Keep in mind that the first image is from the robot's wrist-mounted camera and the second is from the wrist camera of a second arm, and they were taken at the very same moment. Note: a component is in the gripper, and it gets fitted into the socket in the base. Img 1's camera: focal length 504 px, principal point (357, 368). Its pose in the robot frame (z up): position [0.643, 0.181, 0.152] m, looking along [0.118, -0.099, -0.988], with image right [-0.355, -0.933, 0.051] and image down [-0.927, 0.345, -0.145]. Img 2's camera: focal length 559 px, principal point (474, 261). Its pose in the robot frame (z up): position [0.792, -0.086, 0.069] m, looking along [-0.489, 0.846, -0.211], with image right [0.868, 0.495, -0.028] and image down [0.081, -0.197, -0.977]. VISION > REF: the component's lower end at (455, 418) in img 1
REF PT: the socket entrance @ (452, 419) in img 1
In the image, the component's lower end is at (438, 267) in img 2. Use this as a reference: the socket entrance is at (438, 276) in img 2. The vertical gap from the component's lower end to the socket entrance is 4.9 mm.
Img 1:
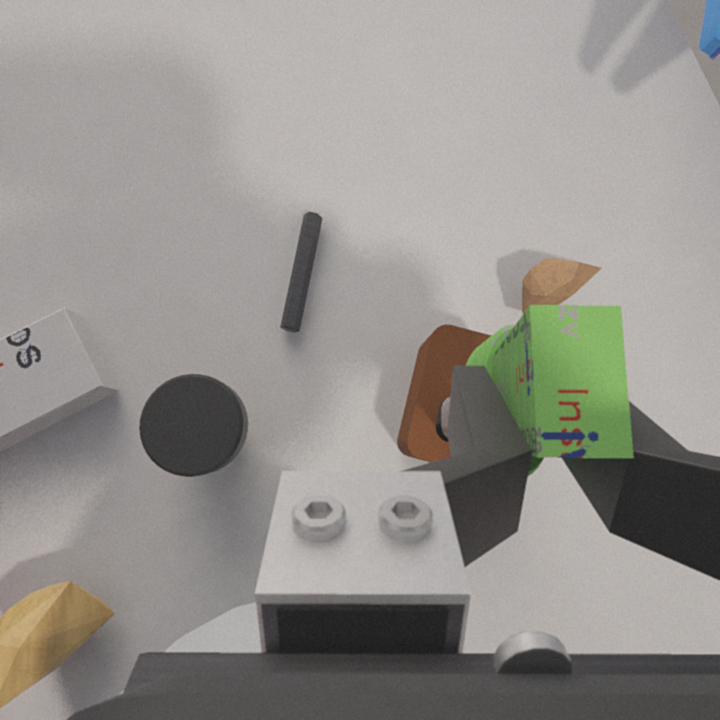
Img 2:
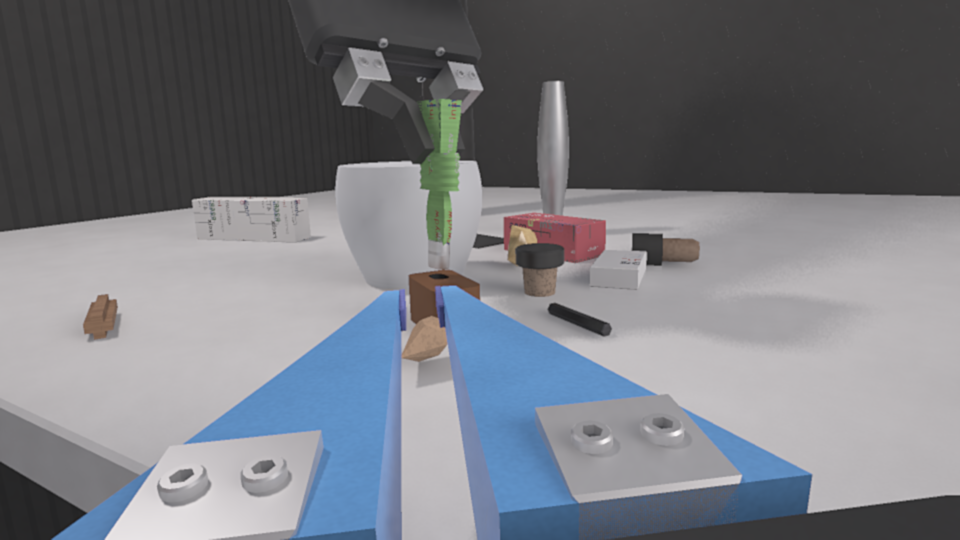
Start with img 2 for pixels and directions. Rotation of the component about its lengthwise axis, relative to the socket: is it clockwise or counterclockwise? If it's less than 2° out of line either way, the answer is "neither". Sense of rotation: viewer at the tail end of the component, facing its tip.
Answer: Counterclockwise
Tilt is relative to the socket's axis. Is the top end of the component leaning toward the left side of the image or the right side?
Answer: Right side
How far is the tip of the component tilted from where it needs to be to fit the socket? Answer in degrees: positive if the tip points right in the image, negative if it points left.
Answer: -3°
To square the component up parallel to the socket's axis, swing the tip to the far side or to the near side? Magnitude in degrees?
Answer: 1° to the far side
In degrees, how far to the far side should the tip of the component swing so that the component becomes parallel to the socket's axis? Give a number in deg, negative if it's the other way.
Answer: +1
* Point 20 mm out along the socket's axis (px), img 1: (470, 416)
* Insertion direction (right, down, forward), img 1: [-0.05, 0.15, 0.99]
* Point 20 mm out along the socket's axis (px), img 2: (437, 238)
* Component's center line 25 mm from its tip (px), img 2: (438, 218)
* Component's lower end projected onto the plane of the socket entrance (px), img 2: (439, 276)
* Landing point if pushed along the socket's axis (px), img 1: (451, 419)
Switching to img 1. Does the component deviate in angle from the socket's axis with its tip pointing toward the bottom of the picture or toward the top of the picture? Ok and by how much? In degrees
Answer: 1° down
